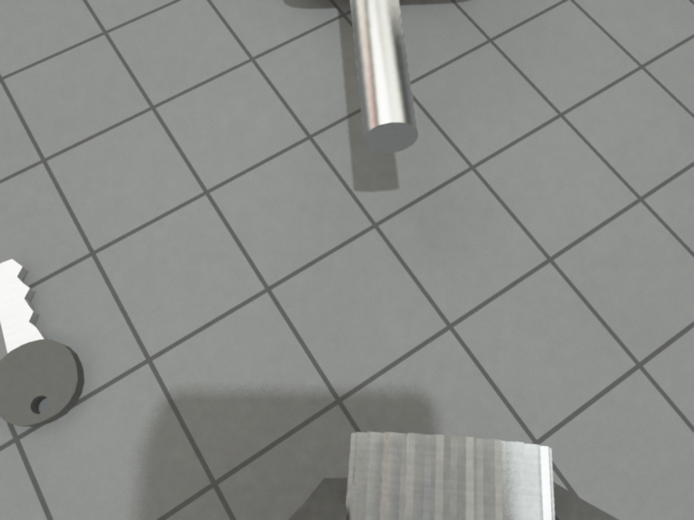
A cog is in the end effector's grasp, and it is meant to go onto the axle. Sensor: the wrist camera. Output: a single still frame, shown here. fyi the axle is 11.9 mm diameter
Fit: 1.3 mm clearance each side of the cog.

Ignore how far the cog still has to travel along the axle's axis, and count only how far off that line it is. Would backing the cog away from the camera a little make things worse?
No
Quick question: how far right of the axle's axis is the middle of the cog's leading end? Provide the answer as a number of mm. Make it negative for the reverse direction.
3
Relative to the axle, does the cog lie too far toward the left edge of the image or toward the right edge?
It lies too far toward the right edge.
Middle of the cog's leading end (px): [447, 441]
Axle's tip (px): [390, 138]
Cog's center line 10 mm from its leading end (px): [446, 506]
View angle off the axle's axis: 57 degrees
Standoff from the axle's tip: 64 mm
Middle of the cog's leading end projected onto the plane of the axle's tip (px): [404, 122]
